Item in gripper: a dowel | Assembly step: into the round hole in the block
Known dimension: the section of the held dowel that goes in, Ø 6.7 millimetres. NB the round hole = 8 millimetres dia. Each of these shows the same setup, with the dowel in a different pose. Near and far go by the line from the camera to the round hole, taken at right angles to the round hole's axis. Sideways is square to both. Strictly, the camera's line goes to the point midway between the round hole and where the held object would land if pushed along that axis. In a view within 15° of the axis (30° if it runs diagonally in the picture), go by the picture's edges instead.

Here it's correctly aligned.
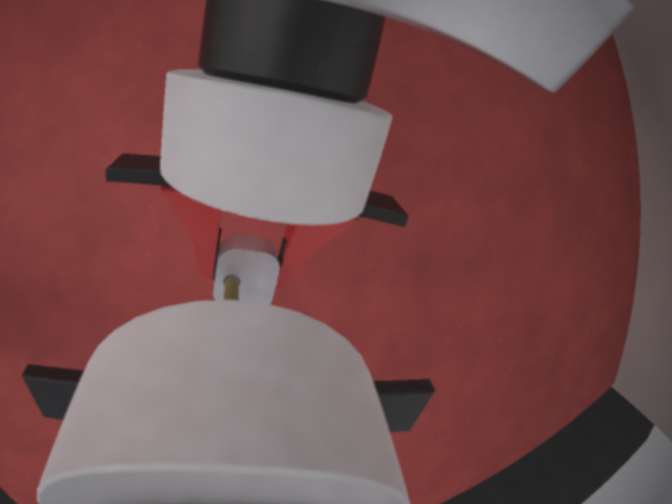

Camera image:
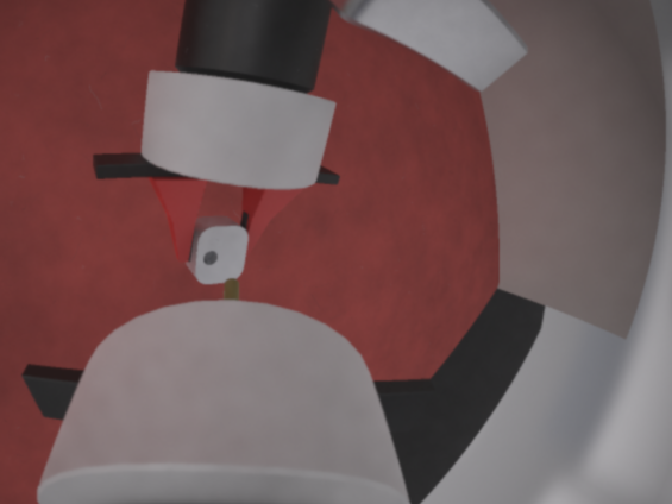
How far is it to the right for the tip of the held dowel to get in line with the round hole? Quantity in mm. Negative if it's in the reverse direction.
0.9

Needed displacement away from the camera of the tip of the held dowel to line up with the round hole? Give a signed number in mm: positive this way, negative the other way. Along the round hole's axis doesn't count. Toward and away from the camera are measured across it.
-1.0

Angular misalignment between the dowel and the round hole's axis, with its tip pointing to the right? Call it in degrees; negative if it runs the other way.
22

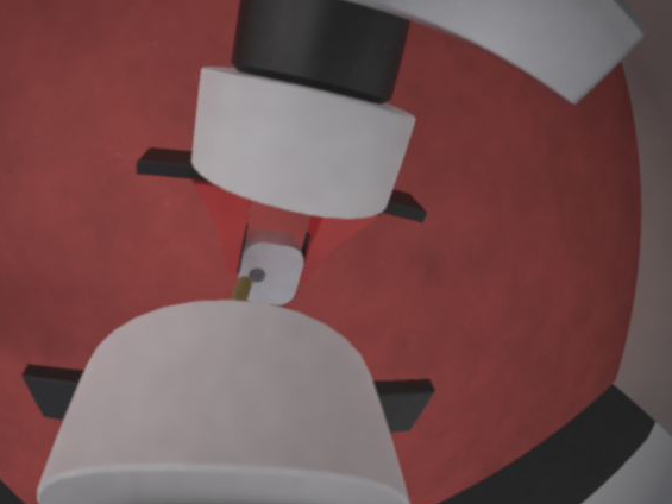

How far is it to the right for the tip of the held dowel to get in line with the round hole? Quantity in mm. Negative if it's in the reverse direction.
5.5

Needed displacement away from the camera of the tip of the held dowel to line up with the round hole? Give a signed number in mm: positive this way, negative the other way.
1.0

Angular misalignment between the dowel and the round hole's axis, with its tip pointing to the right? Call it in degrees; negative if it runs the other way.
13

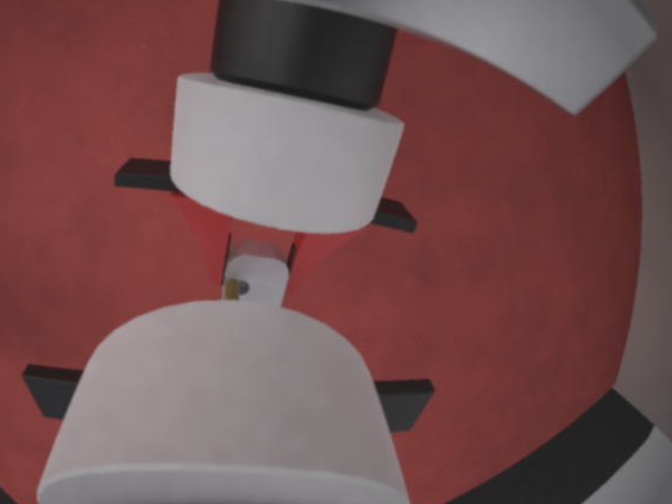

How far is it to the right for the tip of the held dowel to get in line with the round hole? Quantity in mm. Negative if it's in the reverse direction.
4.1

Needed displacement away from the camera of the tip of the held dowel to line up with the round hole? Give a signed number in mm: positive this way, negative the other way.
2.0

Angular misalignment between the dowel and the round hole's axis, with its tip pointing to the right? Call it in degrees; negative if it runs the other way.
0

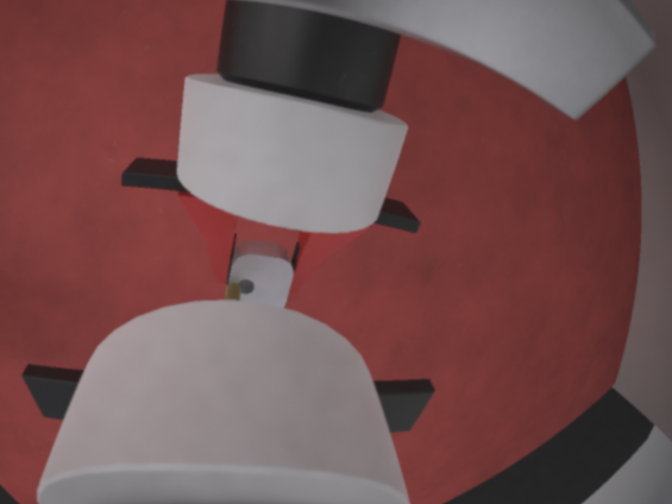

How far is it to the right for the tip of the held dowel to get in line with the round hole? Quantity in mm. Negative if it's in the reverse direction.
5.7

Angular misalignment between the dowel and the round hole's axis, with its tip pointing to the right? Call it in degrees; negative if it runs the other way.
1

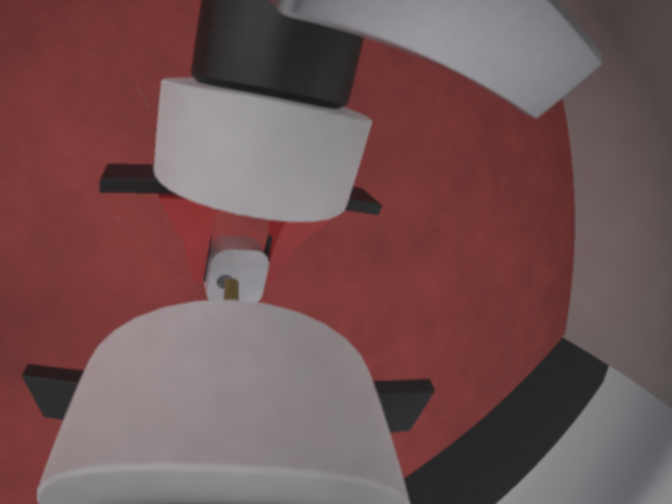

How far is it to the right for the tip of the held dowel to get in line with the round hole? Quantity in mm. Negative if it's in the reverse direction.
-2.6

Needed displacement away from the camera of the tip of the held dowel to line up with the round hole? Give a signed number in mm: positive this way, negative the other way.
2.6

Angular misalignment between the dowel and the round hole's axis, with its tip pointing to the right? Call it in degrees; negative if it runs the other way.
12
